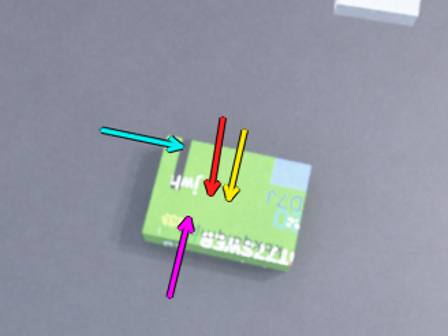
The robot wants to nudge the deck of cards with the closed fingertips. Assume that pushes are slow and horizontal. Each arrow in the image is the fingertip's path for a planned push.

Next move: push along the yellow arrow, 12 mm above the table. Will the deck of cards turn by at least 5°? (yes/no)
no
